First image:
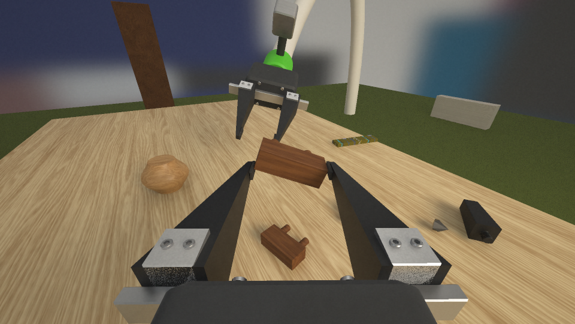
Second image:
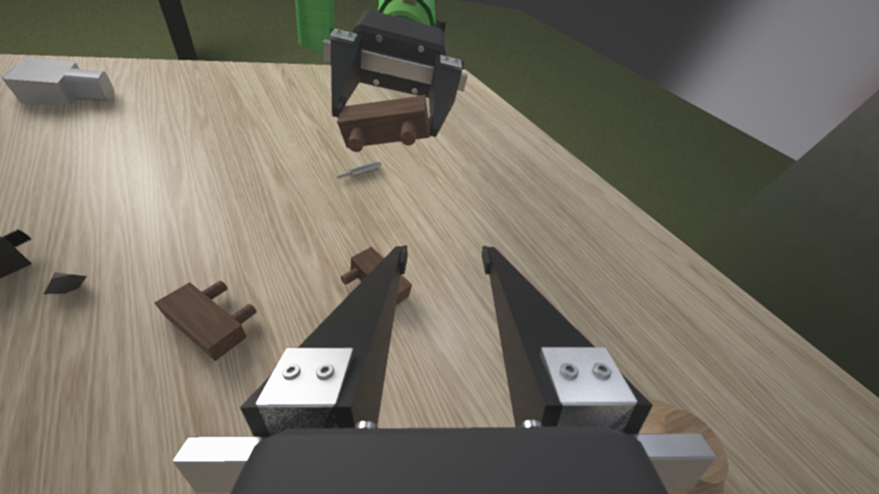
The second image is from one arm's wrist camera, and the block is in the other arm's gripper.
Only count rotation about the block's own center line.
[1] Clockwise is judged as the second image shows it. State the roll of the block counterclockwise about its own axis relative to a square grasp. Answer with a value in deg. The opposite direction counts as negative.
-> +20

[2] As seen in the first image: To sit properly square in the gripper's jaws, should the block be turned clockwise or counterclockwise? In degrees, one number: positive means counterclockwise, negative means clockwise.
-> +20

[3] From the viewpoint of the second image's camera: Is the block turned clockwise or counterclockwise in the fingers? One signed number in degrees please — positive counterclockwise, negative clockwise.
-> +20
